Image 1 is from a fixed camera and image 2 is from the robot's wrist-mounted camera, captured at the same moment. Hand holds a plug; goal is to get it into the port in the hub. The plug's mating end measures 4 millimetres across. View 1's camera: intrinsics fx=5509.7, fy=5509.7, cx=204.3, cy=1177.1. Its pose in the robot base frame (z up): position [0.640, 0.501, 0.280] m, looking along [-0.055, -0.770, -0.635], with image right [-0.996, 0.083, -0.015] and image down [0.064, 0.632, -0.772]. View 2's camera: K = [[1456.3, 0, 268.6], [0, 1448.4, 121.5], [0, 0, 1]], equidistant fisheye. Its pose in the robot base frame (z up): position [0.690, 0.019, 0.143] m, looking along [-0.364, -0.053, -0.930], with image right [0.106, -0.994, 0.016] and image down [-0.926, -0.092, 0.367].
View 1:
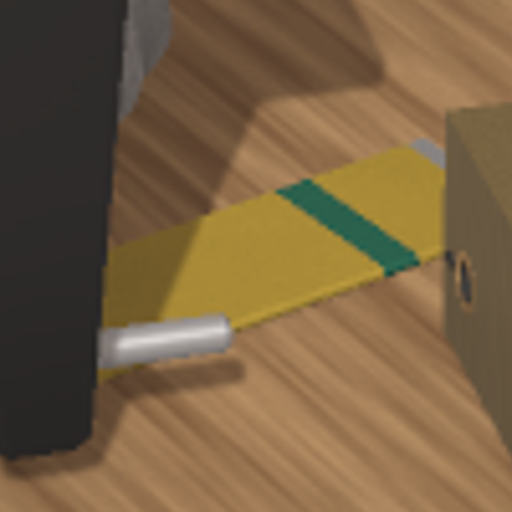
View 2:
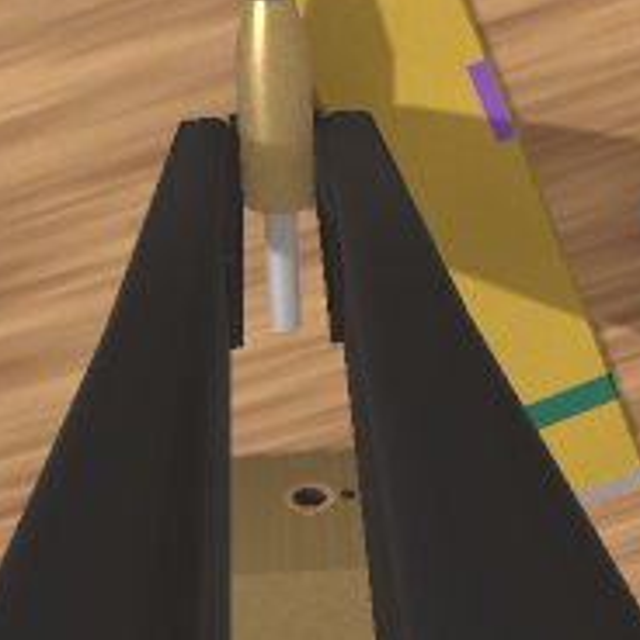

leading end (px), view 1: [229, 331]
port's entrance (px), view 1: [465, 282]
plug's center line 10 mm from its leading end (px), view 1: [135, 344]
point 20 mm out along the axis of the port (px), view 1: [280, 308]
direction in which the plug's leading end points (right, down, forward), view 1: [0.97, -0.16, 0.17]
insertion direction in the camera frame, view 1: [0.97, -0.16, 0.17]
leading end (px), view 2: [286, 329]
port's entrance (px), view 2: [309, 497]
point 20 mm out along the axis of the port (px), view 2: [304, 371]
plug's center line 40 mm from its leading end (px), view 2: [270, 25]
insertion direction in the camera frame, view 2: [0.05, 0.93, 0.37]
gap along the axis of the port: 26 mm
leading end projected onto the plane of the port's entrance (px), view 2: [294, 495]
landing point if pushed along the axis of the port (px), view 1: [470, 298]
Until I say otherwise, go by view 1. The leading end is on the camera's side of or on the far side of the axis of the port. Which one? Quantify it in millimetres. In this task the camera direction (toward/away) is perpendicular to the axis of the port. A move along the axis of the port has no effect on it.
camera's side, 1 mm
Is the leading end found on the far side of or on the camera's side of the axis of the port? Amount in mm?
camera's side, 1 mm
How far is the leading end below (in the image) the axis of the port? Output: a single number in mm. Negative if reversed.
2
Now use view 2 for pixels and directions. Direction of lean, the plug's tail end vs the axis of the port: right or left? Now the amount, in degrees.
0°
